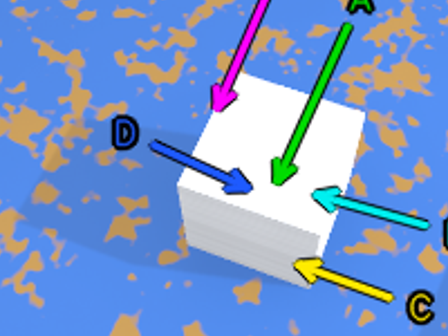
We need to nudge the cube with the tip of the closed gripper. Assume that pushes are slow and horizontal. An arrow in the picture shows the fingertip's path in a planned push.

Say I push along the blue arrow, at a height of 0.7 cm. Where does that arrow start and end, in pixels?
From [153, 145] to [247, 187]

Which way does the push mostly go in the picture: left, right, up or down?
right

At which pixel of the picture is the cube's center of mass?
[272, 181]

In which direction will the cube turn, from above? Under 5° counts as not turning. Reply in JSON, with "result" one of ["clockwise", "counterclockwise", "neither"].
{"result": "neither"}
